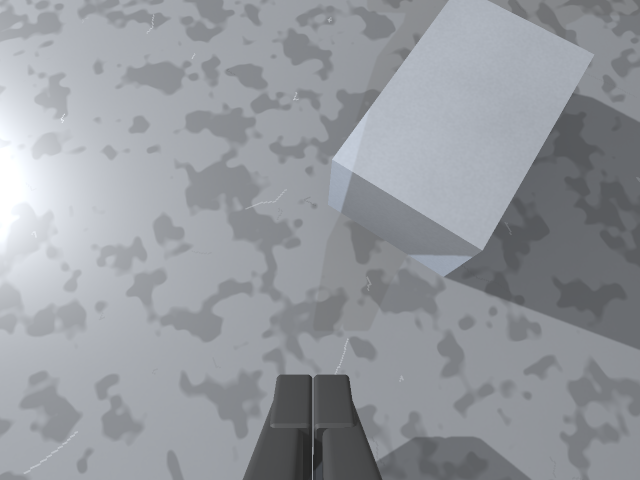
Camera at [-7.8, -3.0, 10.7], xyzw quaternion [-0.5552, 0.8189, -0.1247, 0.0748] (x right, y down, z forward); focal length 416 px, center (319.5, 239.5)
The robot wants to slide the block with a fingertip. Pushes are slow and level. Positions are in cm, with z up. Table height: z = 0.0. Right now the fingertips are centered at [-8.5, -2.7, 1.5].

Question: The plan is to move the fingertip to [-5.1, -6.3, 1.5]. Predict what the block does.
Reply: It slides along with almost no turn.

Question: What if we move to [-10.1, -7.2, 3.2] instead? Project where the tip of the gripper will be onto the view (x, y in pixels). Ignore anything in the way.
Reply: [593, 399]

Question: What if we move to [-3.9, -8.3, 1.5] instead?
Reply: [450, 132]

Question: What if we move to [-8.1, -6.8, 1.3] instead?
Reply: [477, 313]
